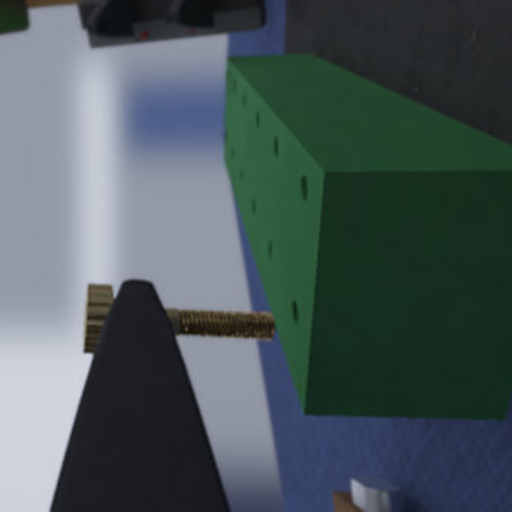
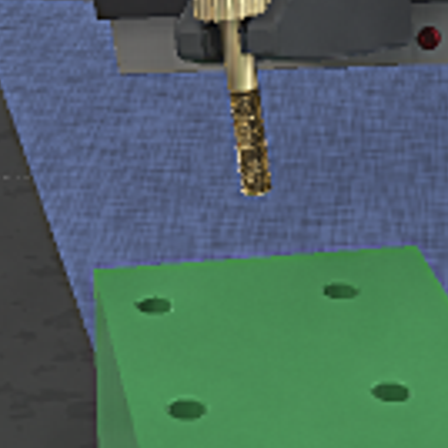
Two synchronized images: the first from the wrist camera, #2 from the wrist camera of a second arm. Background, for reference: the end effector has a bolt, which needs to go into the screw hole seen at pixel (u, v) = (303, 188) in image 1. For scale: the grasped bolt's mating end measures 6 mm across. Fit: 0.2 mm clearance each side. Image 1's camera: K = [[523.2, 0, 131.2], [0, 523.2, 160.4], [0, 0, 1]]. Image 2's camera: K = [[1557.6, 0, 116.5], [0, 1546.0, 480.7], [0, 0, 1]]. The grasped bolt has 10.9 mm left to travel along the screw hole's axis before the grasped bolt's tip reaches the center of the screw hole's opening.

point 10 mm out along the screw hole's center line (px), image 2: [155, 256]
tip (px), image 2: [257, 190]
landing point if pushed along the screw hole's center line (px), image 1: [321, 327]
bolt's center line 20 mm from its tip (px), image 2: [244, 91]
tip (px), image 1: [270, 326]
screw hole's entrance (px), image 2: [154, 304]
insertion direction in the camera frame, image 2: [0.01, 0.81, 0.59]
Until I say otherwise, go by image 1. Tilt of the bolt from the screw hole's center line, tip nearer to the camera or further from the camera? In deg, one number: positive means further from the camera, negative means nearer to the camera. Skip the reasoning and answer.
11.2
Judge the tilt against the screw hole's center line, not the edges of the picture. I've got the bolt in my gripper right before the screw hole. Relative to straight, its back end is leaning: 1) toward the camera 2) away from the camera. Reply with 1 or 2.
1
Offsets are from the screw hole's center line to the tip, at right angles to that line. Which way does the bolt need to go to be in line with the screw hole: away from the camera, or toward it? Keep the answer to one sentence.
It needs to go away from the camera.
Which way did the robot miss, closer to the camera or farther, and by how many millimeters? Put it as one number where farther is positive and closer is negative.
-8 mm
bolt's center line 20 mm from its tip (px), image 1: [181, 322]
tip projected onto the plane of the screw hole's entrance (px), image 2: [255, 240]
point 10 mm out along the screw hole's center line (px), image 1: [262, 189]
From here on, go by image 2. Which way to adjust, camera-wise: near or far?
Near.
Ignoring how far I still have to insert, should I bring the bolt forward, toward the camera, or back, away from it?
I should bring it forward.
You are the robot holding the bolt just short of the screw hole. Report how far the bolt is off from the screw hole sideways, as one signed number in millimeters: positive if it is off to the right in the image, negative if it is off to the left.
+19 mm
